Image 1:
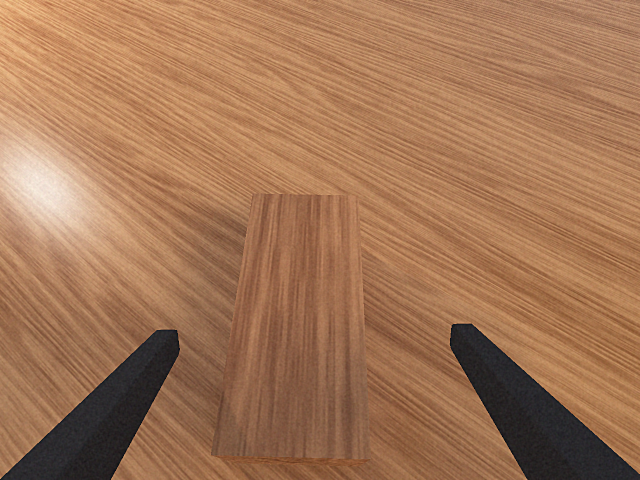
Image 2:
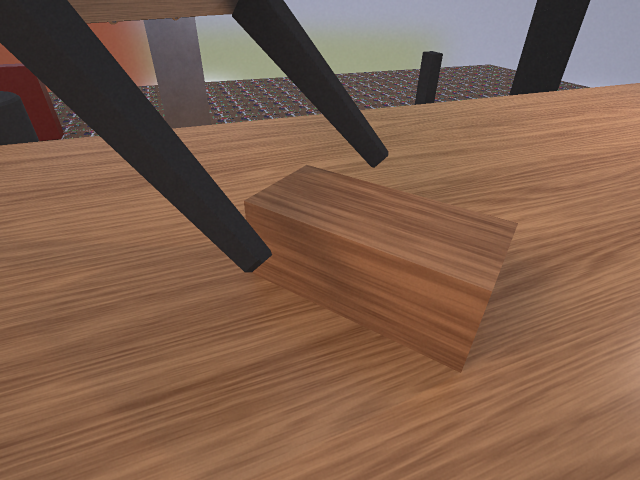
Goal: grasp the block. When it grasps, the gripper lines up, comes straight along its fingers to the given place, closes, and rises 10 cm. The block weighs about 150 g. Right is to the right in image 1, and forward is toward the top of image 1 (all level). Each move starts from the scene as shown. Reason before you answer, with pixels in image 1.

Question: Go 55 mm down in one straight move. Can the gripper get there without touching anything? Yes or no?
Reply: Path of the gripper's tip: (315, 337) to (316, 375)
Height above the table: 47 mm to -8 mm
After 45 mm, a finger hits the table at (432, 374).
Answer: No

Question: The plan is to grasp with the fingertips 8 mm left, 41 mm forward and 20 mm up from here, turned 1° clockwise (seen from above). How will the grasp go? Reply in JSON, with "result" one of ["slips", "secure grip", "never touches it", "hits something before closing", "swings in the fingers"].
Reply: Open fingertips: (165, 216) and (424, 216)
Their height above the table: 67 mm
Way in: clear.
Between the pads: nothing. They close 24 mm to the side of it.
Answer: {"result": "never touches it"}

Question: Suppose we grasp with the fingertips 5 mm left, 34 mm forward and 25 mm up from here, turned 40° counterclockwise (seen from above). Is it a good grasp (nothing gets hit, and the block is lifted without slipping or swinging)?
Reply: Open fingertips: (180, 307) and (396, 158)
Their height above the table: 73 mm
Way in: clear.
Between the pads: nothing. They close 32 mm to the side of it.
Answer: No.

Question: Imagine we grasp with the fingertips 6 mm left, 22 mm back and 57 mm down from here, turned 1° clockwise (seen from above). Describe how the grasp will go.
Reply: Open fingertips: (194, 425) and (411, 425)
Their height above the table: -10 mm
Way in: a finger hits the table at (433, 469).
Answer: A finger hits the table on the way in.

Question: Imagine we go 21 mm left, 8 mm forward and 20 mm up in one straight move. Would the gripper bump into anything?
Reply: Path of the gripper's tip: (315, 337) to (253, 294)
Height above the table: 47 mm to 67 mm
Nothing is in the way.
Answer: No
